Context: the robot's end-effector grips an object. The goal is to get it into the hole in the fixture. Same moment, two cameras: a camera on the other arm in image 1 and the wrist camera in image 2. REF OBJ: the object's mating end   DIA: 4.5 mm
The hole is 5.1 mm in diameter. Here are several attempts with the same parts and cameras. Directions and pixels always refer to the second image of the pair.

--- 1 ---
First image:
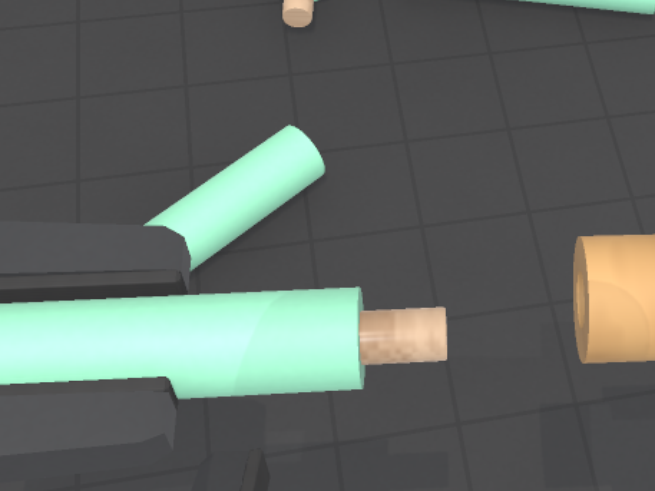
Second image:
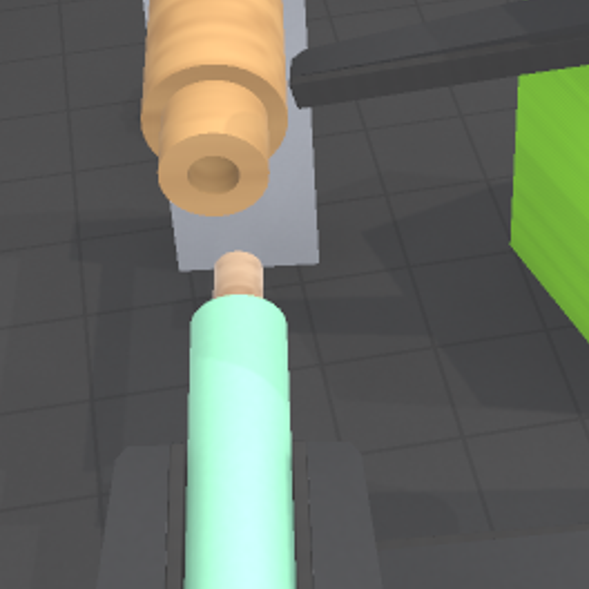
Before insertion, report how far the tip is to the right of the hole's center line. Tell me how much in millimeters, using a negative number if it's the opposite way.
2

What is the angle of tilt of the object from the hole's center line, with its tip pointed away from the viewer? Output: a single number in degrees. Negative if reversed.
-2

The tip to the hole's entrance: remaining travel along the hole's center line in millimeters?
12 mm

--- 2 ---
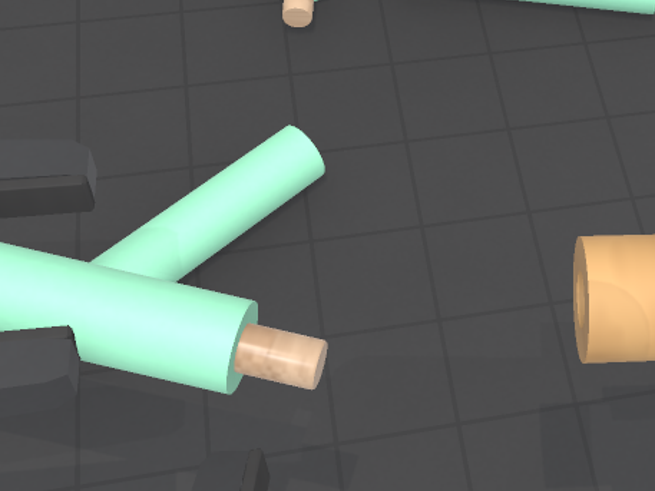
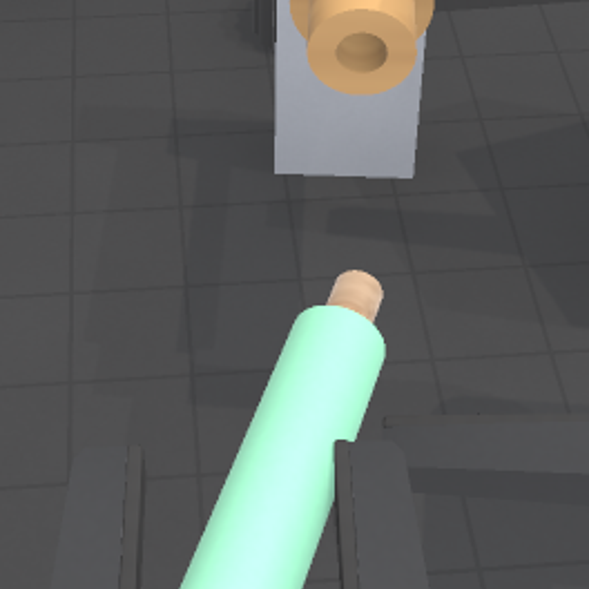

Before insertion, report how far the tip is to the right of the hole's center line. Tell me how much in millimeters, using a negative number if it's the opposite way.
0

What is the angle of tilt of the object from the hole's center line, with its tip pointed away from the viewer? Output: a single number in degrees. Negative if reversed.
4

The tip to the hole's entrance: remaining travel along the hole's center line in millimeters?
23 mm

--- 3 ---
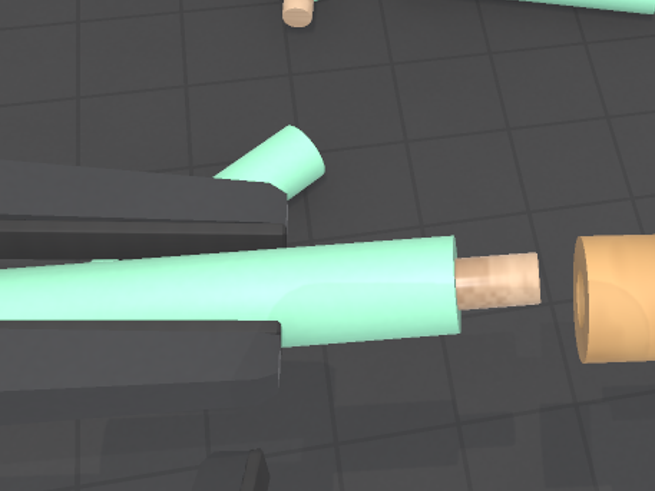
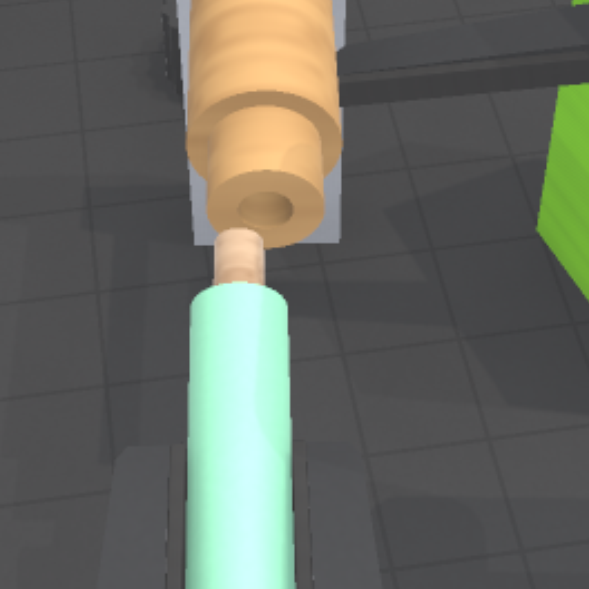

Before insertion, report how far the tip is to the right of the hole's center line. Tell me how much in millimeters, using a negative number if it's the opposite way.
-2

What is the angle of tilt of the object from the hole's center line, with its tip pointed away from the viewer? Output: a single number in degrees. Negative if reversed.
-6

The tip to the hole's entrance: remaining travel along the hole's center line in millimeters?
3 mm

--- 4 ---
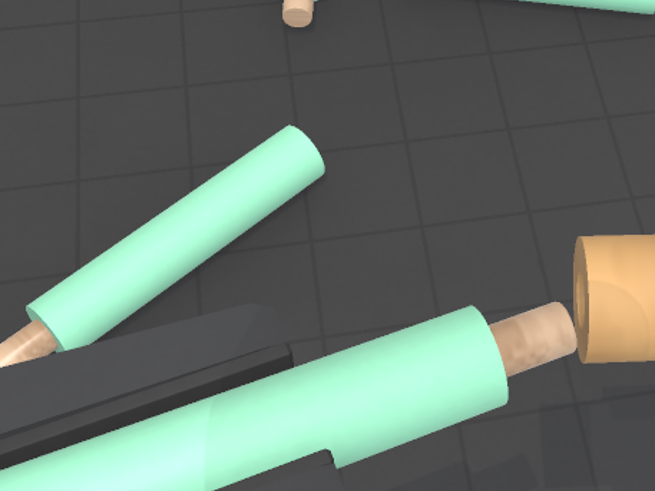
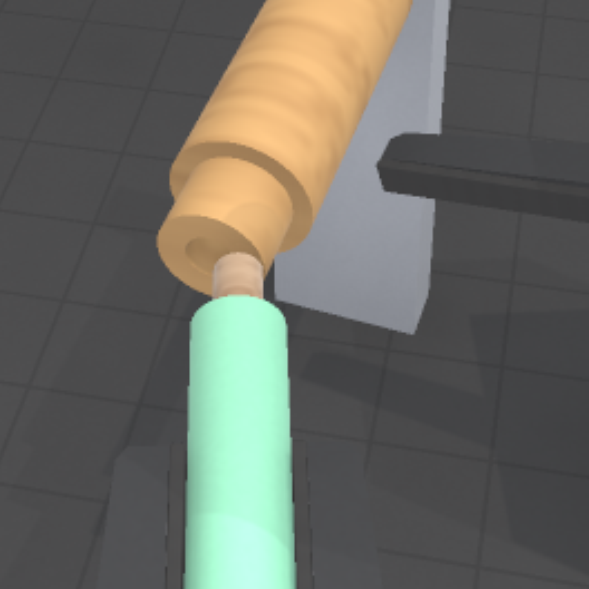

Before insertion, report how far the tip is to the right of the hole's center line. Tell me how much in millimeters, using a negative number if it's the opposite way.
3

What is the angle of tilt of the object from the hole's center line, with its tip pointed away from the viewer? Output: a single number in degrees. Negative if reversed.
8

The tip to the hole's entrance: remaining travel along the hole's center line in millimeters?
2 mm

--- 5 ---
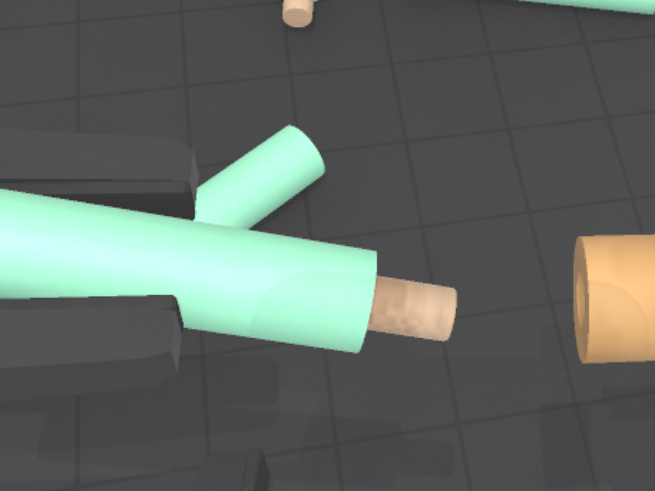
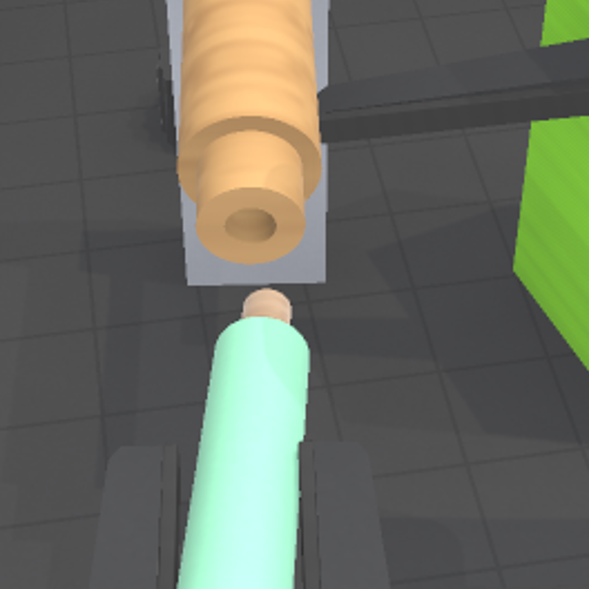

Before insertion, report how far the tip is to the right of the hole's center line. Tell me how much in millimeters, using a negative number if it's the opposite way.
1

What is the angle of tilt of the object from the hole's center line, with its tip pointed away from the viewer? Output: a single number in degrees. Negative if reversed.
12

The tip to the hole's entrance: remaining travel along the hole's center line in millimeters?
11 mm

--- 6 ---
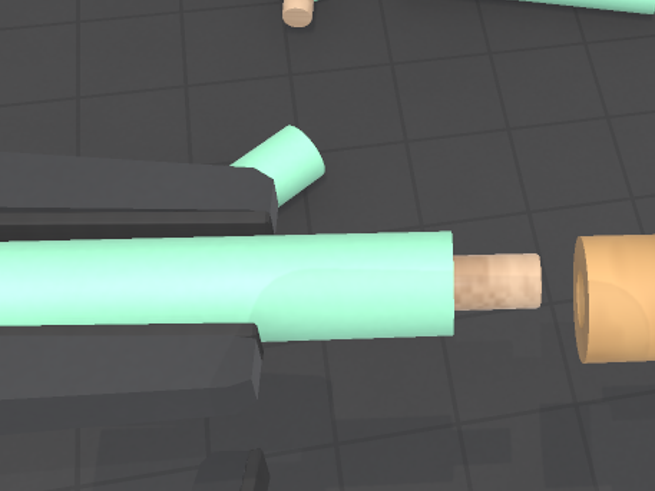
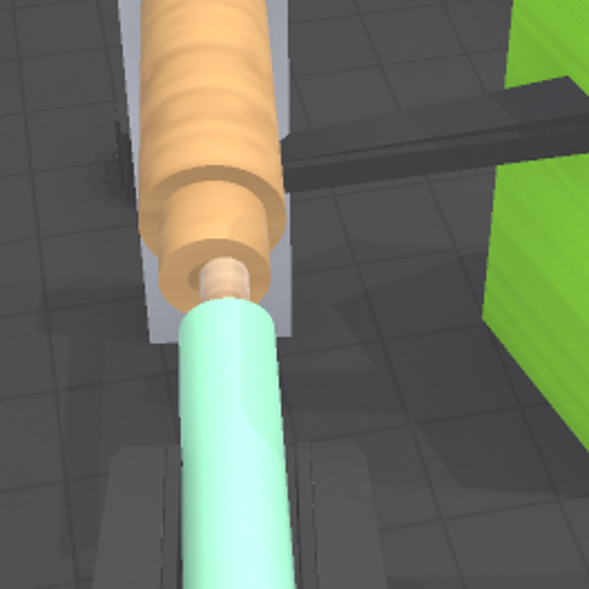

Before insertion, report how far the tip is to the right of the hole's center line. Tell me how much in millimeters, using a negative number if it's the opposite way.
1

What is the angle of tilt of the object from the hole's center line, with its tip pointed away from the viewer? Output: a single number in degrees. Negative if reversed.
0

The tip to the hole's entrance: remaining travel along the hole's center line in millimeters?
4 mm
